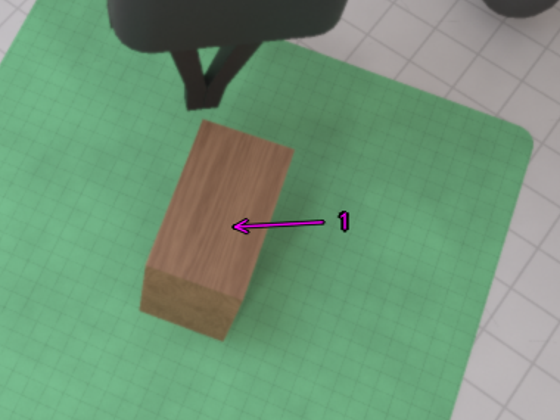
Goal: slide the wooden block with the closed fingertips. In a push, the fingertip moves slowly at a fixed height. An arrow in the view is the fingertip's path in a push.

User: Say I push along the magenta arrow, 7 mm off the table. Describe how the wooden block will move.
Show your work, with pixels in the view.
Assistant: The push goes from (322, 222) to (235, 226).
In the view, it goes mostly left.
The center of mass is at (213, 233). Projected to the push's height, it's at (207, 254).
The push's line passes above the center of mass.
Pushing left, above the center of mass, turns it counterclockwise.
Answer: It slides, and turns counterclockwise by about 35° (seen from above).
